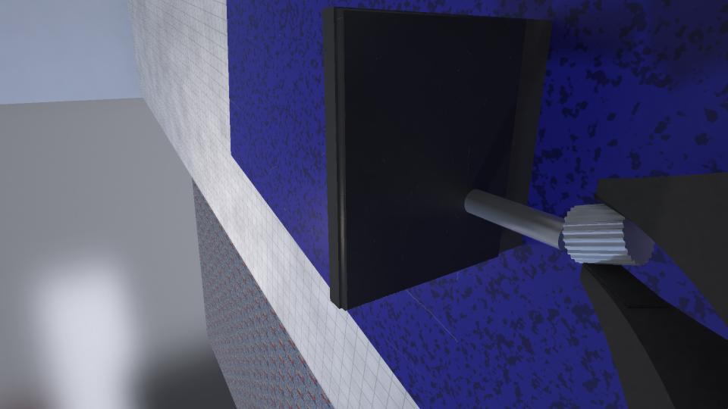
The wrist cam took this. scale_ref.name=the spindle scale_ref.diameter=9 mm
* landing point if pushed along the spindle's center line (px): (566, 229)
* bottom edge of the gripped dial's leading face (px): (577, 260)
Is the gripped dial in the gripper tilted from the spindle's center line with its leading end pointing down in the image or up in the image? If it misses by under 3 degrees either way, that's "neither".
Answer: down
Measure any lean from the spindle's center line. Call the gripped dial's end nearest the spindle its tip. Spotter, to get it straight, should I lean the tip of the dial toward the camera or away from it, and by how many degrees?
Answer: Toward the camera, 7°
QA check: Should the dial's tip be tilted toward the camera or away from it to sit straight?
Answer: The tip should be tilted 7° toward the camera.
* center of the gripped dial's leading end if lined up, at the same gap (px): (580, 240)
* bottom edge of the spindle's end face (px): (561, 250)
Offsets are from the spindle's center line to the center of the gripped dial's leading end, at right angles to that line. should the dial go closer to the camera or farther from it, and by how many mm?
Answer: farther from the camera, 2 mm
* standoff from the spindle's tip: 4 mm
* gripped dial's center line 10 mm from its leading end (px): (616, 233)
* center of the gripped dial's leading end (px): (579, 234)
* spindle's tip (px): (567, 236)
